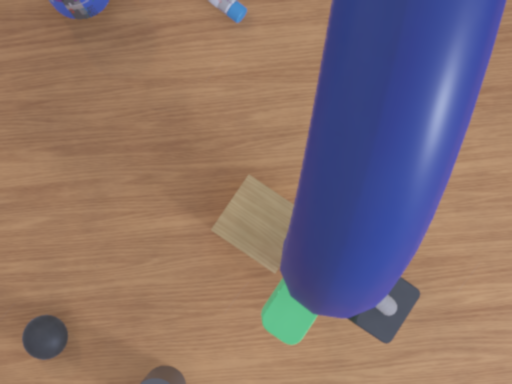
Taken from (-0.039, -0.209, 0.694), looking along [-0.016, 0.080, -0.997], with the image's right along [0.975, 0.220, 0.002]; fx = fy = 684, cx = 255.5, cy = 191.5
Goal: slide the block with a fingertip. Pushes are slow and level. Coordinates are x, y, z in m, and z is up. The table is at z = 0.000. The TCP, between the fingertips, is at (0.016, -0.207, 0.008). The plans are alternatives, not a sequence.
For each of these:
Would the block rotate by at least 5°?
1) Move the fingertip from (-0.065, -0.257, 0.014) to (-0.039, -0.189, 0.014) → No.
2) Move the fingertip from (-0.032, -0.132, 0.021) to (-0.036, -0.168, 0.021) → No.
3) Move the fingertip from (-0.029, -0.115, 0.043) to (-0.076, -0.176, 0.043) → Yes.
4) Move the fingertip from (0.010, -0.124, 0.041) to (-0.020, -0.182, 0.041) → Yes.
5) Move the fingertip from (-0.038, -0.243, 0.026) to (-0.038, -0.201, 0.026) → No.
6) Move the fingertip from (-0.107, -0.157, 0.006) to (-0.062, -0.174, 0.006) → No.
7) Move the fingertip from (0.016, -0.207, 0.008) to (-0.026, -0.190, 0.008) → No.
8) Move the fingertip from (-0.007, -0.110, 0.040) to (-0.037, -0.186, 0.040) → No.
